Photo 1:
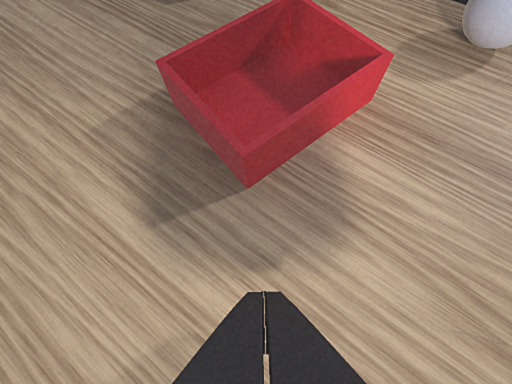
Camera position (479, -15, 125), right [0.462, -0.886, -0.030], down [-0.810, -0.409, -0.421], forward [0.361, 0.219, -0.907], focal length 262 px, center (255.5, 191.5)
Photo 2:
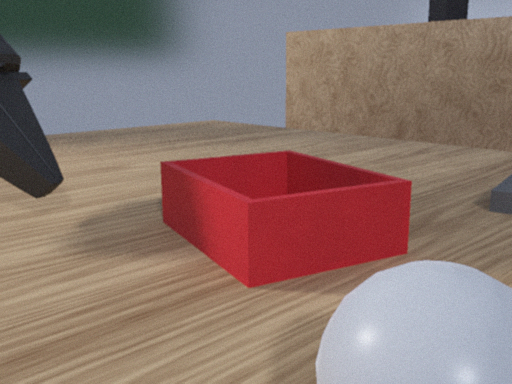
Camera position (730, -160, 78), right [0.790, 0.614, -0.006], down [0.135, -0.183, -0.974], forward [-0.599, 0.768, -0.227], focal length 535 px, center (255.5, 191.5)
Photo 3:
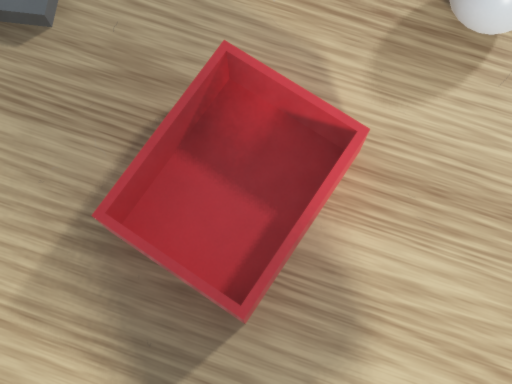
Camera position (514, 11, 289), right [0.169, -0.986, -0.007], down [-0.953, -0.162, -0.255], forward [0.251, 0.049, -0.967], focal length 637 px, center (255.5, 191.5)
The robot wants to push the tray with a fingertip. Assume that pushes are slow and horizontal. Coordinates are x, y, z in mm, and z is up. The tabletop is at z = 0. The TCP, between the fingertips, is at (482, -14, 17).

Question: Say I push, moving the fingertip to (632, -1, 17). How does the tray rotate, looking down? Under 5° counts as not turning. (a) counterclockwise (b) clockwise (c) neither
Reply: a
